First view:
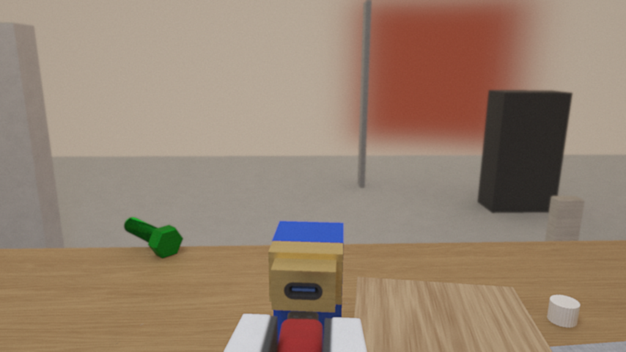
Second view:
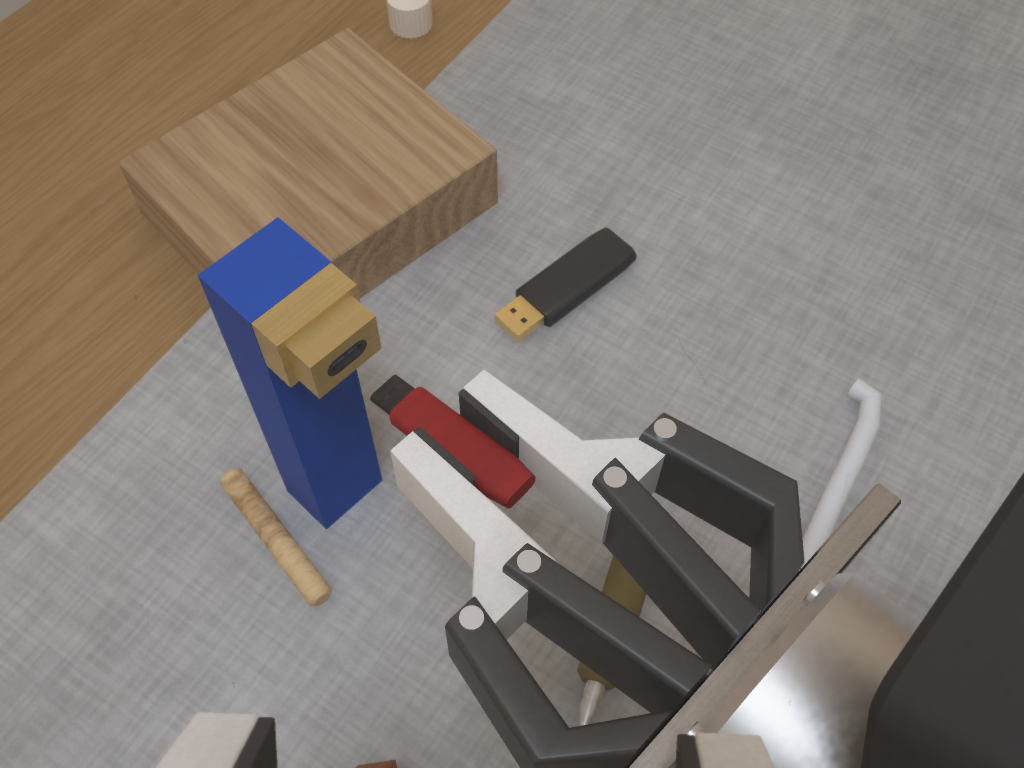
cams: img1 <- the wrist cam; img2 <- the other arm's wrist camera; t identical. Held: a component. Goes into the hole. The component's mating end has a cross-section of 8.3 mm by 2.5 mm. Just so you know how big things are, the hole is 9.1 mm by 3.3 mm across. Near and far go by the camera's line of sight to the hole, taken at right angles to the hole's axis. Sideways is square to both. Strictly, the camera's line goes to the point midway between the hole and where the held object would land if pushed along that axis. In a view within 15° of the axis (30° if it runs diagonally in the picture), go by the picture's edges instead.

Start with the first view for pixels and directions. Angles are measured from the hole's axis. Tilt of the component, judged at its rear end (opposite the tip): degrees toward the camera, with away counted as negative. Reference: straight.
5°

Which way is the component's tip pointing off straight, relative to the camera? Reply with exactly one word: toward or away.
away

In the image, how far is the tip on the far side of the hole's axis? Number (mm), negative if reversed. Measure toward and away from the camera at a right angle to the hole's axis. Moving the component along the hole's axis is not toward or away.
1

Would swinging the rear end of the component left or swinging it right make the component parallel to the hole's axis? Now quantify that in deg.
Left, 1 degree
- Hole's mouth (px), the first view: (303, 291)
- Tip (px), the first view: (303, 315)
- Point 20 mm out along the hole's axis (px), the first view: (296, 330)
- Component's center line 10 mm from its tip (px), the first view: (301, 334)
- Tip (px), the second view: (383, 387)
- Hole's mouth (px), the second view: (347, 357)
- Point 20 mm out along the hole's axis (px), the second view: (409, 412)
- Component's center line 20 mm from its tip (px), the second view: (449, 437)
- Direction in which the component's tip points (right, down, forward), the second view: [-0.74, -0.53, 0.42]
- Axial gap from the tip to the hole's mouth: 10 mm
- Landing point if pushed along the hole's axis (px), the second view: (351, 359)
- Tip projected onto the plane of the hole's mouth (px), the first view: (306, 296)

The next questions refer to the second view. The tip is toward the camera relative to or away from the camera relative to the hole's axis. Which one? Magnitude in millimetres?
Away, 2 mm

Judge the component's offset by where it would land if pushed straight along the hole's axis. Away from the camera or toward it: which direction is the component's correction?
Toward the camera.
